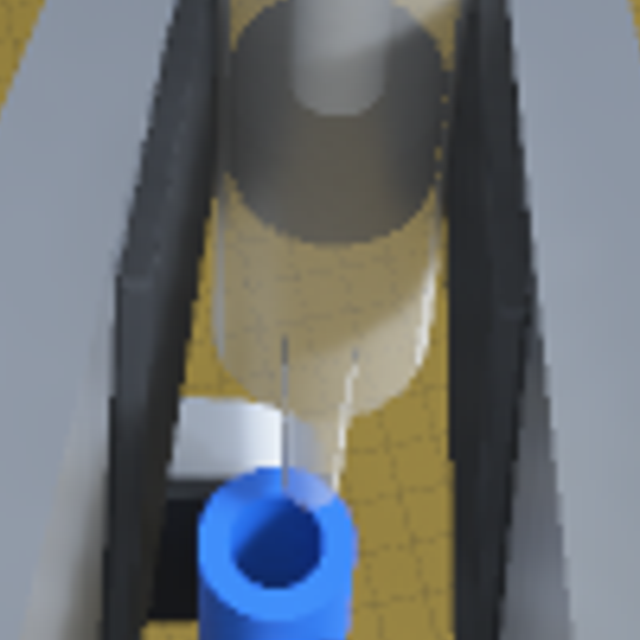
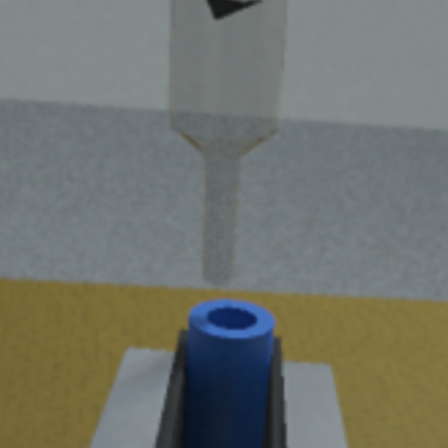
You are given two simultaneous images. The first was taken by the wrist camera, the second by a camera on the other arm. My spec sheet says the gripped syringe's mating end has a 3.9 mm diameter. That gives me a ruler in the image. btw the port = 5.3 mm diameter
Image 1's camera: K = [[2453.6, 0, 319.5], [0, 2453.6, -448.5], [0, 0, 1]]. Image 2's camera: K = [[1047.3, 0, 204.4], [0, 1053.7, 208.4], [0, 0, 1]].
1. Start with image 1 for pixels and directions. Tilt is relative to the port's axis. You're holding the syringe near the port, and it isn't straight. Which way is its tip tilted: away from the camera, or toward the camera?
toward
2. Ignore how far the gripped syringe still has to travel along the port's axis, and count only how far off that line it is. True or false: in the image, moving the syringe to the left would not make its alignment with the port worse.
True
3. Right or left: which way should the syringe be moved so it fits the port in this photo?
left
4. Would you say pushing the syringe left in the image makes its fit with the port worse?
No
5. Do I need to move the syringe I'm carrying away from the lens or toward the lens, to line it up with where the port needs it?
I need to move it toward the lens.
